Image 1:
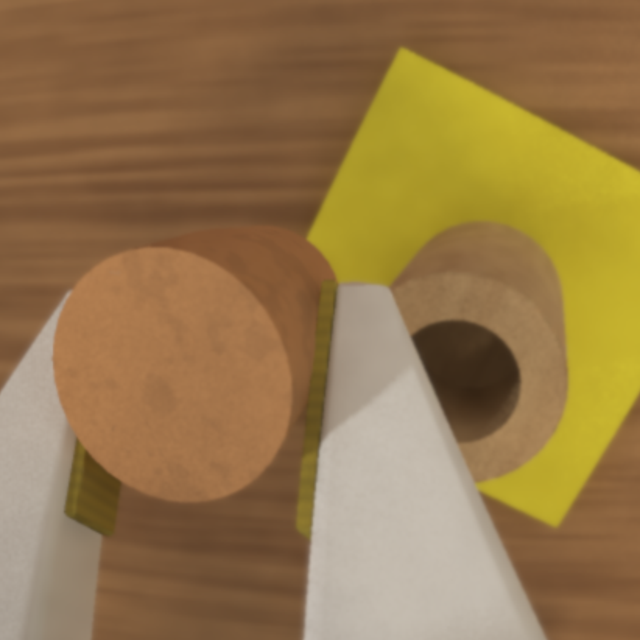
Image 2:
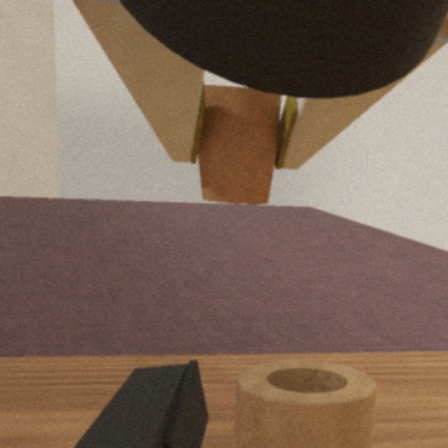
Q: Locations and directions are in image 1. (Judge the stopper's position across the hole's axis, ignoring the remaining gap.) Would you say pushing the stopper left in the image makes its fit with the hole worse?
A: Yes
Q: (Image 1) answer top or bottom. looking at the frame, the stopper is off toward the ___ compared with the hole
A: top
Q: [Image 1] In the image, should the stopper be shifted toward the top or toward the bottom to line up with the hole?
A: Toward the bottom
